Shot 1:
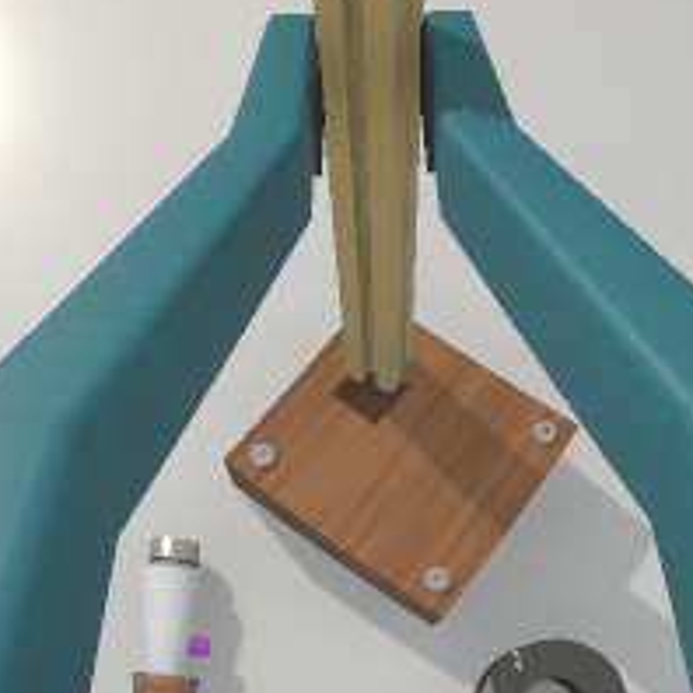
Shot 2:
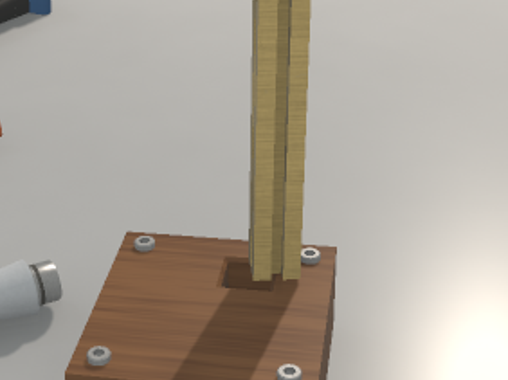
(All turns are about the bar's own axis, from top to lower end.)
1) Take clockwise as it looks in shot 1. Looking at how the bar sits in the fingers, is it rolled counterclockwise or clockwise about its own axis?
Clockwise
